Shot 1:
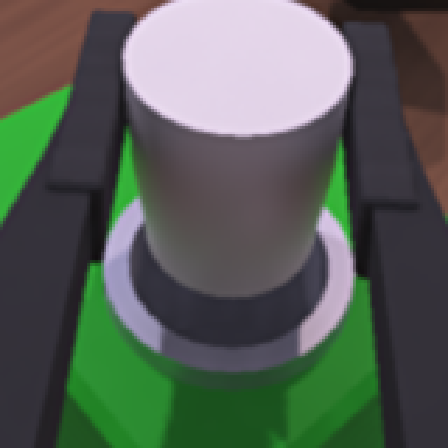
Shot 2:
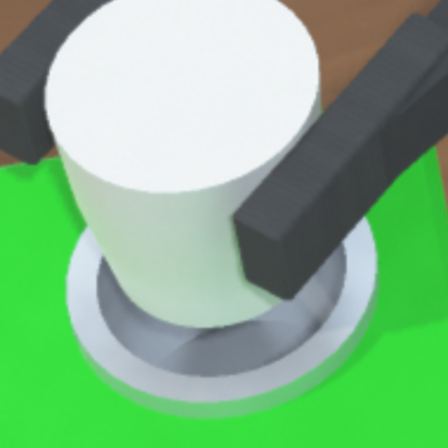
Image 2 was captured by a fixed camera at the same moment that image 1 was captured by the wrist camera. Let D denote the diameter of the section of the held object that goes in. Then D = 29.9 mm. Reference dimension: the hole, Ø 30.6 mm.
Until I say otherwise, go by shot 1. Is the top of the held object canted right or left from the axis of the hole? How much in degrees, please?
0°
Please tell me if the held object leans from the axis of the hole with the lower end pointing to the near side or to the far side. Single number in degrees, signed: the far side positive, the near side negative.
0
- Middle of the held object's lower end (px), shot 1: [230, 227]
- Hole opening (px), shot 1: [228, 258]
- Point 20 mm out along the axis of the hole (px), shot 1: [233, 154]
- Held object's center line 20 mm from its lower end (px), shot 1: [234, 119]
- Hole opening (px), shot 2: [221, 273]
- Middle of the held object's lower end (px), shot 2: [215, 243]
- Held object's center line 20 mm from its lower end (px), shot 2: [194, 142]
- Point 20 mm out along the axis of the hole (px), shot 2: [201, 174]
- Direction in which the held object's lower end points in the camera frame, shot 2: [0.01, 0.68, 0.73]
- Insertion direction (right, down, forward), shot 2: [0.01, 0.68, 0.73]
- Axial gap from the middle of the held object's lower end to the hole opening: 6 mm
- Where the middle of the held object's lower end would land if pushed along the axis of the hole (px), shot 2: [221, 273]
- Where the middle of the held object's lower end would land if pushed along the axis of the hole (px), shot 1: [228, 258]
